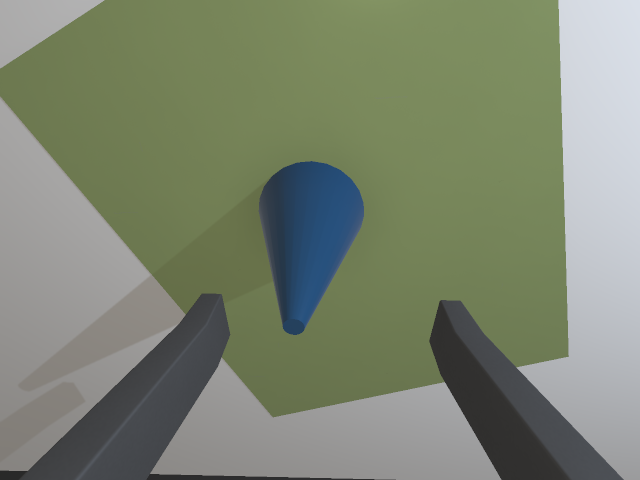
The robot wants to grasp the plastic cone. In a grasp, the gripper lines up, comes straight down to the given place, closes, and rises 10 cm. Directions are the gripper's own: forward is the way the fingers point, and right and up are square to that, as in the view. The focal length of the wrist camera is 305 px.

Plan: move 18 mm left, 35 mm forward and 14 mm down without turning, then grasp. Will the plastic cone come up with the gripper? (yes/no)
yes

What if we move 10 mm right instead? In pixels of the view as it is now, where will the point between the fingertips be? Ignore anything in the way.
(353, 319)

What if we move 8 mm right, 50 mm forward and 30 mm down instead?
(343, 294)
